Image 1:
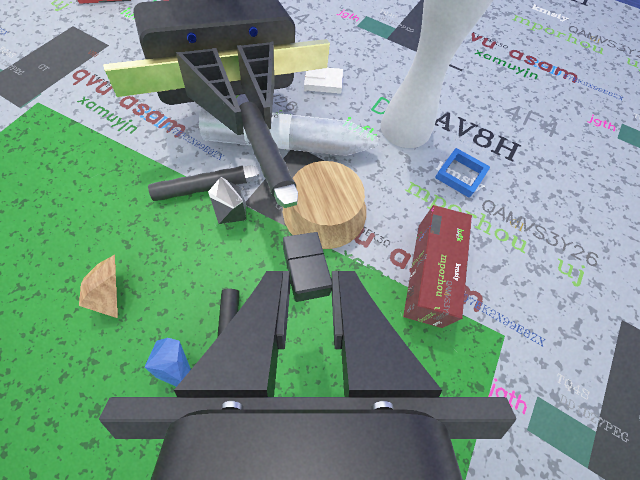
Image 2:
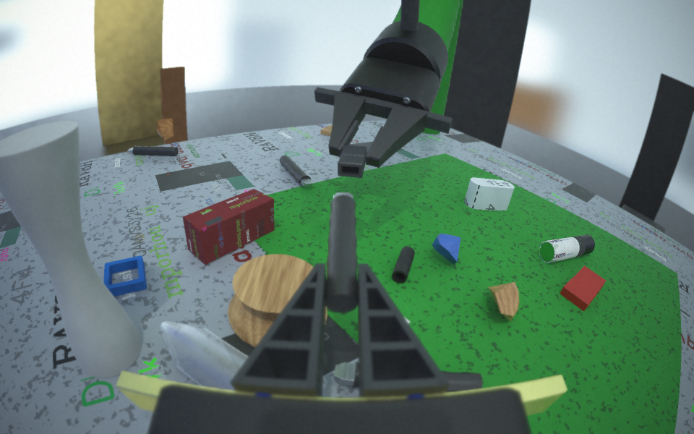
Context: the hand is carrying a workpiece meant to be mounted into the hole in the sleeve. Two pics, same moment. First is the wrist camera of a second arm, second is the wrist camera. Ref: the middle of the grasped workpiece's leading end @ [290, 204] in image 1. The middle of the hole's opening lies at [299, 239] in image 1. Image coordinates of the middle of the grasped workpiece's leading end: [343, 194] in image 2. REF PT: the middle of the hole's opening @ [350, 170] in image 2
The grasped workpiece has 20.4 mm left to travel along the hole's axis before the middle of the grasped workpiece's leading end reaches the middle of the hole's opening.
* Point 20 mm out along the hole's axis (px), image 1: [289, 201]
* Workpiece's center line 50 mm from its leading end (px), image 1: [257, 131]
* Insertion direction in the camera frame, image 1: [0.24, 0.82, -0.51]
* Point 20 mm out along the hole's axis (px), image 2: [344, 189]
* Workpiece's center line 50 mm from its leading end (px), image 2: [342, 266]
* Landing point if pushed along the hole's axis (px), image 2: [349, 174]
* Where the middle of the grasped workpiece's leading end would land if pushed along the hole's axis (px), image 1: [300, 243]
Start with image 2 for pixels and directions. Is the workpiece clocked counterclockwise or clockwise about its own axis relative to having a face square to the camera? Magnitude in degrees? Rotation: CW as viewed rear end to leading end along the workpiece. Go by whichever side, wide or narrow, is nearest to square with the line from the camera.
Counterclockwise, 1°
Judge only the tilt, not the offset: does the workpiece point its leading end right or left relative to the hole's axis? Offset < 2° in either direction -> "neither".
Left
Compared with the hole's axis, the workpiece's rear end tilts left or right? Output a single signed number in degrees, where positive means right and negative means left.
8
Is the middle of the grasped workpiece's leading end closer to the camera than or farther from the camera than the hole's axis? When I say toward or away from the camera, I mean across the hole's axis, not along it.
Farther
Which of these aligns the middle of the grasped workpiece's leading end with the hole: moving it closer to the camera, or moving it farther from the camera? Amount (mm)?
Closer, 2.9 mm
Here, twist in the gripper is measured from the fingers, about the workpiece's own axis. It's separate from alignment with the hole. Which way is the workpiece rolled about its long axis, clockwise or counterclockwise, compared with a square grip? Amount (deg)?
0°
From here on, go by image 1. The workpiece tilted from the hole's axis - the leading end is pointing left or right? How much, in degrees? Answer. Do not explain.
Right, 8°
